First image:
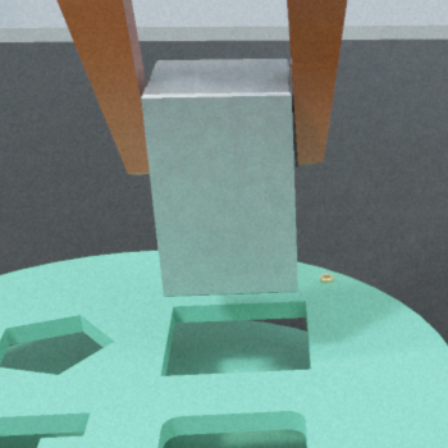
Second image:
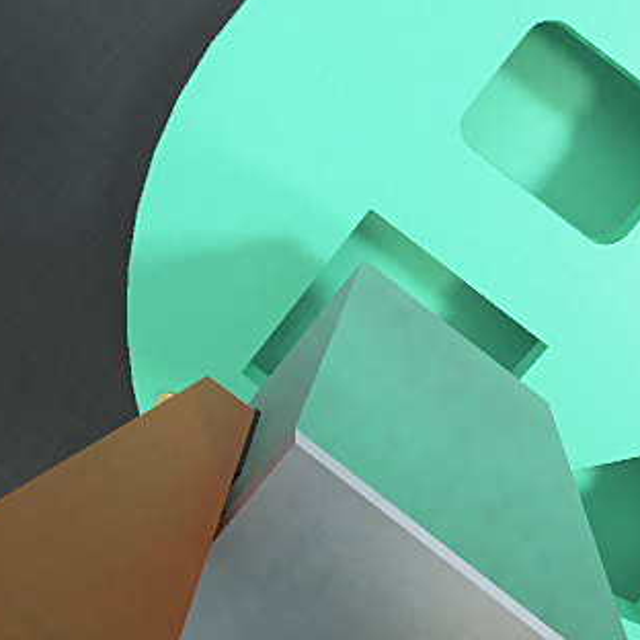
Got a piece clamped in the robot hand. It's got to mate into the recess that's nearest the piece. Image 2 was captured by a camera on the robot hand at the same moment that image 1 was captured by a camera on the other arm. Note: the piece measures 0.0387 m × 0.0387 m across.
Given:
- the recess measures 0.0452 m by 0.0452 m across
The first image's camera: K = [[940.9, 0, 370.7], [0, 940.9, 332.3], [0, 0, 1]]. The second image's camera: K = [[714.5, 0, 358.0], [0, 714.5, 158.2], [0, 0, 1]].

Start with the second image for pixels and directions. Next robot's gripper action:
It's lined up and straight, so slide it straight in.

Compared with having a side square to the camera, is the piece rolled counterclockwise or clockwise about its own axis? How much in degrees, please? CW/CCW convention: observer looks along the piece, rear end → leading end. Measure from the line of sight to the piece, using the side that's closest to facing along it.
29° clockwise

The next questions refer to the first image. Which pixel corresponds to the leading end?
(233, 267)

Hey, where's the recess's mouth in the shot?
(238, 336)

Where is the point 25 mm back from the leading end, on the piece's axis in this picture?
(227, 190)

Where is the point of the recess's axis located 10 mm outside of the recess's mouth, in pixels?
(236, 308)

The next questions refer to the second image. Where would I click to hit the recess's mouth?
(390, 360)

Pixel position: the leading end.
(385, 413)

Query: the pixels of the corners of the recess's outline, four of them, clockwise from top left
(370, 208), (548, 346), (410, 505), (240, 372)

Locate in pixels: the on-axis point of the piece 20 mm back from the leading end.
(374, 478)

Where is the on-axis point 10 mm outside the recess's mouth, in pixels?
(387, 380)

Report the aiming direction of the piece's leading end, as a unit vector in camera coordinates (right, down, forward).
[0.11, -0.12, 0.99]

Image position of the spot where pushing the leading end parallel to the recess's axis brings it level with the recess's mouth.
(393, 355)

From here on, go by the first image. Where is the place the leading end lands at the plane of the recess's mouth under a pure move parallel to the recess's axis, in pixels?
(238, 337)
